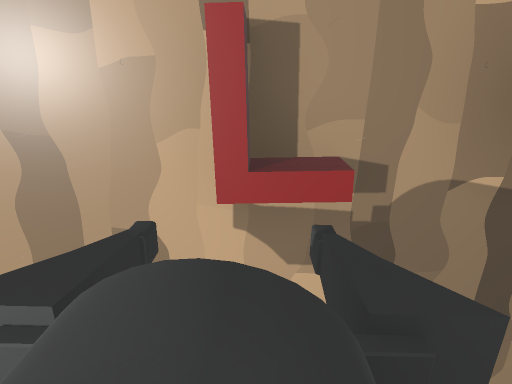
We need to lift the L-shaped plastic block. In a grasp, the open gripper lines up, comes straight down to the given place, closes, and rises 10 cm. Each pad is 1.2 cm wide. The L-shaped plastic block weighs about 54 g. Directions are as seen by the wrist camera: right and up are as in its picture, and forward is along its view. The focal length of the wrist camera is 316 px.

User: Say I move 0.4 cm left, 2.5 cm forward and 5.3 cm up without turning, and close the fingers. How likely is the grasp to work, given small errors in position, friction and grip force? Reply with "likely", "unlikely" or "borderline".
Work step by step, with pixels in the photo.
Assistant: Open fingertips: [165, 127] and [294, 129]
Their height above the table: 0.6 cm
Way in: clear.
The fingers overlap it by 2.4 cm from their tips.
Width at the pads: 1.4 cm
Once gripped, the pads press on it head-on.
Weight: about 54 g
Center of mass: [256, 136], 1.1 cm horizontally from the middle of where it's gripped
The pads can hold that.
Answer: likely

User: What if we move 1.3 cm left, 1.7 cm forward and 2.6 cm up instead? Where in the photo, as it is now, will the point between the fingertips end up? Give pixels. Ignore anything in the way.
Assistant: [208, 180]

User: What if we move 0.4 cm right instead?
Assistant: [244, 239]

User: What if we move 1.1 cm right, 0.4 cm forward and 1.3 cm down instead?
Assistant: [259, 265]
